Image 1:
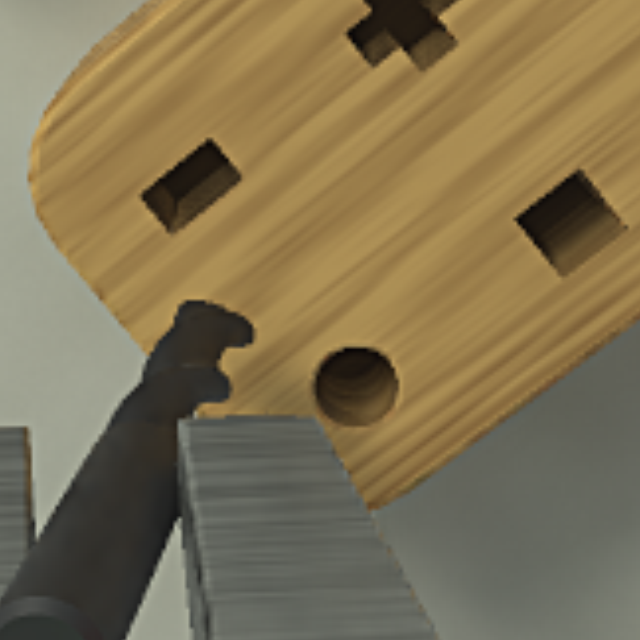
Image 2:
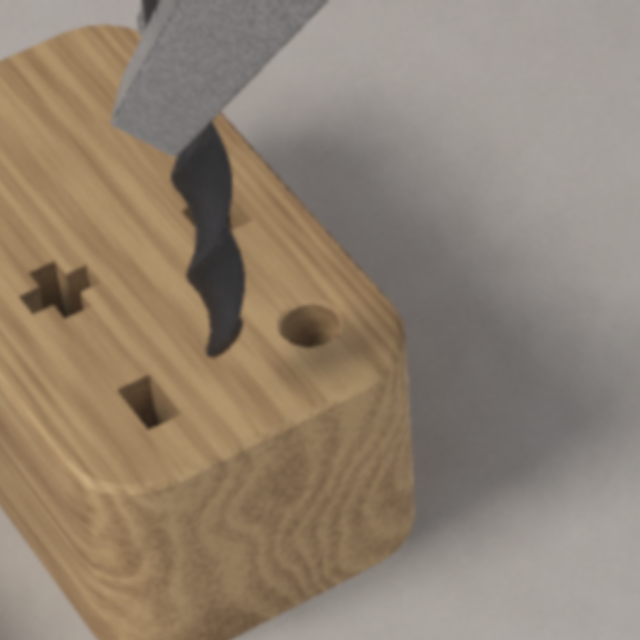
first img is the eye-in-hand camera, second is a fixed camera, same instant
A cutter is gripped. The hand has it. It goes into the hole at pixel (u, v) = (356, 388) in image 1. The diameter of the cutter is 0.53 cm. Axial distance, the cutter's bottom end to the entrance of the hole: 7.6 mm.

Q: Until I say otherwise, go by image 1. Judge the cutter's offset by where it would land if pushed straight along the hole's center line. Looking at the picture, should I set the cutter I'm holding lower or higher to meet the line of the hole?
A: lower
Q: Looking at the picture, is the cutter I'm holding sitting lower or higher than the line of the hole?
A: higher
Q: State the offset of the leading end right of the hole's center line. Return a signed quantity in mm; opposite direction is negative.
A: -9
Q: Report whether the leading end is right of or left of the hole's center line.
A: Left
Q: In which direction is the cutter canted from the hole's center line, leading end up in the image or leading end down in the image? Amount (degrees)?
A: Up, 1 degree
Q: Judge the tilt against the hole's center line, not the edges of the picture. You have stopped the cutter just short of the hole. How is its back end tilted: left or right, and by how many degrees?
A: Left, 6°
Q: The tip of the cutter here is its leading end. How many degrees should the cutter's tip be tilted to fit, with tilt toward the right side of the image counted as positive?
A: -6°
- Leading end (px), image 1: (216, 323)
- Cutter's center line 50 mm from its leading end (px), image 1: (74, 599)
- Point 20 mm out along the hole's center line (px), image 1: (376, 471)
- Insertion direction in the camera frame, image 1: [0.09, -0.26, 0.96]
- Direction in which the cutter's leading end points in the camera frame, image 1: [0.20, -0.27, 0.94]
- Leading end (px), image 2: (224, 337)
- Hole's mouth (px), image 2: (310, 323)
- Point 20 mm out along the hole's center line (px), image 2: (295, 168)
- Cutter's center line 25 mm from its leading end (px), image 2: (198, 157)
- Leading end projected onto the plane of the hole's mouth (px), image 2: (231, 392)
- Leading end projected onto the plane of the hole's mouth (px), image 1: (217, 299)
